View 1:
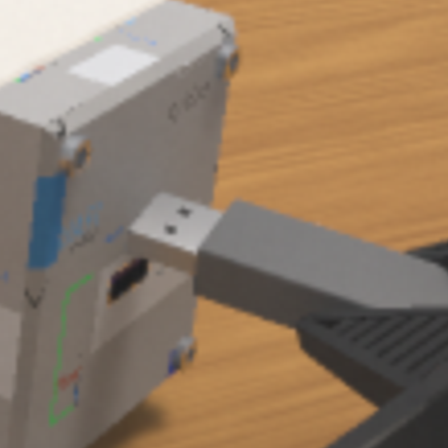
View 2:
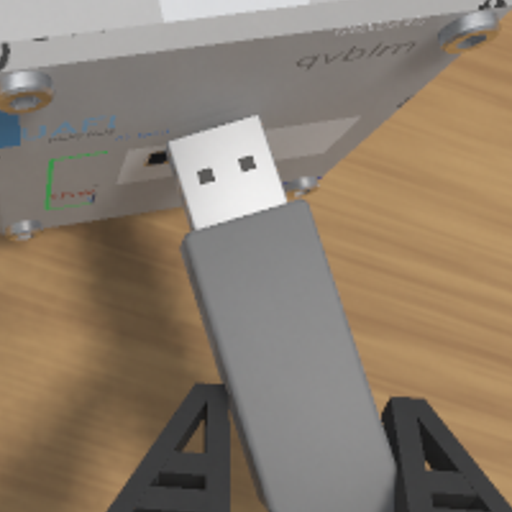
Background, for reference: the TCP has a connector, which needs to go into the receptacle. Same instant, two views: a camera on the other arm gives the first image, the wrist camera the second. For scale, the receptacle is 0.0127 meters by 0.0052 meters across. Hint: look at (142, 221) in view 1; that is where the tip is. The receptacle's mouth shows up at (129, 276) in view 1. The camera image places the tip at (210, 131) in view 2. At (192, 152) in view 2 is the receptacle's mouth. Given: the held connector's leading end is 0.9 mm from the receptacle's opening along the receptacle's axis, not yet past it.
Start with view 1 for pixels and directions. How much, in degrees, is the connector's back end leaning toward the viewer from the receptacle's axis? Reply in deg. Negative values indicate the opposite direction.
-7
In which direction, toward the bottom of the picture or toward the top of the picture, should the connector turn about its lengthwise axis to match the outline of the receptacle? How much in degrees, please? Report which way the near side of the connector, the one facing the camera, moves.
8° up
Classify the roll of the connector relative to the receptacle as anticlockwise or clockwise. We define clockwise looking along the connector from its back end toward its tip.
anticlockwise
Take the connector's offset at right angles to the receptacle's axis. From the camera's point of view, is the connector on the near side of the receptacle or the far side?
The near side.
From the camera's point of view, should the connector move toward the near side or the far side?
Toward the far side.
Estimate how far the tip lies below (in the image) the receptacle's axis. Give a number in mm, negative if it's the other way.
-9
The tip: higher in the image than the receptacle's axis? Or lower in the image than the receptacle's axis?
higher
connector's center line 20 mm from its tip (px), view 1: (261, 261)
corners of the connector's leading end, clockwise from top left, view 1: (159, 190), (156, 213), (124, 252), (127, 229)
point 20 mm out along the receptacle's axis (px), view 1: (241, 318)
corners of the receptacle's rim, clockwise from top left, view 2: (151, 153), (241, 139), (231, 152), (145, 165)
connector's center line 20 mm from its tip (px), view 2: (259, 282)
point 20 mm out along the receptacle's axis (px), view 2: (223, 293)
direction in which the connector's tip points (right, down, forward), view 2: [-0.29, -0.95, 0.11]
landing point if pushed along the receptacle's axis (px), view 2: (209, 125)
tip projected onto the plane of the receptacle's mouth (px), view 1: (137, 219)
